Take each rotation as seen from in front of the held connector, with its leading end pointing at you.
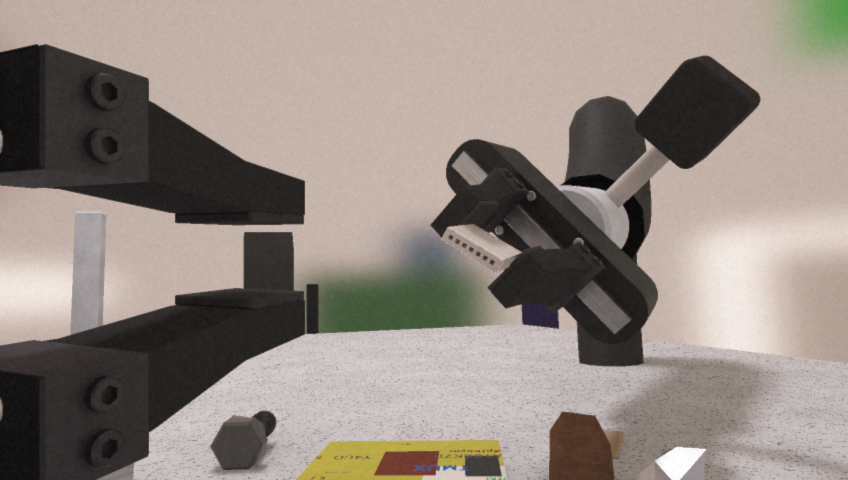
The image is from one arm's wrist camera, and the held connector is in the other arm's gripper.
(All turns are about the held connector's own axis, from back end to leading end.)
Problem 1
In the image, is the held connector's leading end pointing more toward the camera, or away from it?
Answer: toward
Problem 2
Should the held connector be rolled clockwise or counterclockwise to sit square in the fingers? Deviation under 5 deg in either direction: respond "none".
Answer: clockwise
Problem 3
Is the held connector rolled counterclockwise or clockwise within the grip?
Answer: counterclockwise
